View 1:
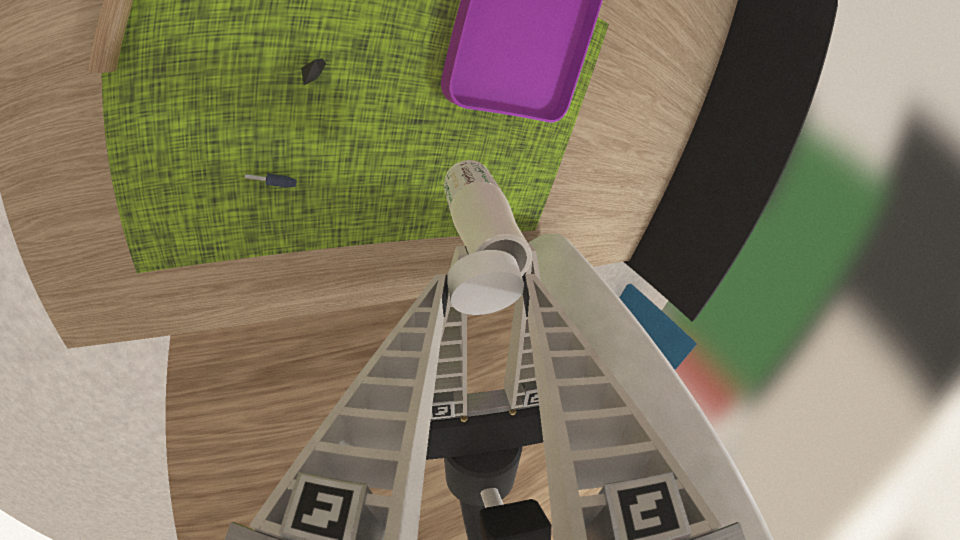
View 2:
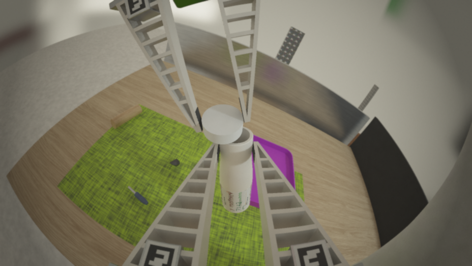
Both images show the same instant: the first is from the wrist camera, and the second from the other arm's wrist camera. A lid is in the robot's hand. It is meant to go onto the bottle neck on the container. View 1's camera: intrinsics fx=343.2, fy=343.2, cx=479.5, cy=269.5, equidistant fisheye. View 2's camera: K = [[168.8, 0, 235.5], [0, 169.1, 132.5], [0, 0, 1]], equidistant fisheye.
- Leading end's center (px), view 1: (482, 273)
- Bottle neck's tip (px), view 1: (502, 261)
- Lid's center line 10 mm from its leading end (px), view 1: (487, 291)
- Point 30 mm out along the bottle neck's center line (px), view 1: (520, 303)
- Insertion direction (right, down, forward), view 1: [-0.19, -0.57, 0.80]
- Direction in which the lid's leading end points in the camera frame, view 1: [-0.21, -0.78, 0.59]
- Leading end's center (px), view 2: (222, 128)
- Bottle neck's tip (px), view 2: (236, 134)
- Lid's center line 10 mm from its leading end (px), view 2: (222, 120)
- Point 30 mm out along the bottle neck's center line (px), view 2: (236, 102)
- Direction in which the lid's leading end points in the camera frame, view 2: [-0.05, 0.61, 0.79]
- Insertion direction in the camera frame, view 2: [0.00, 0.82, 0.57]
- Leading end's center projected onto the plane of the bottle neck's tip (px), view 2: (223, 135)
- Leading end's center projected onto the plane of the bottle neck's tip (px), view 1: (479, 264)

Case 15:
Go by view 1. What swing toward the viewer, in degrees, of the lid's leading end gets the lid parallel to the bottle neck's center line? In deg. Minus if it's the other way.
-17

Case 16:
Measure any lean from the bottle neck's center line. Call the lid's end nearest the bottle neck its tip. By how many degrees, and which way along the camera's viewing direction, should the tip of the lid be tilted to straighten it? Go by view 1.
17° away from the camera

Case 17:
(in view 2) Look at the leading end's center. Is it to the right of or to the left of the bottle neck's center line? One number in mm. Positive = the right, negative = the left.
-11

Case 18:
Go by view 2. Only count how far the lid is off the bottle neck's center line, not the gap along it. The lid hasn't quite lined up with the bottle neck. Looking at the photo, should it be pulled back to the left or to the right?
It should be pulled back to the right.
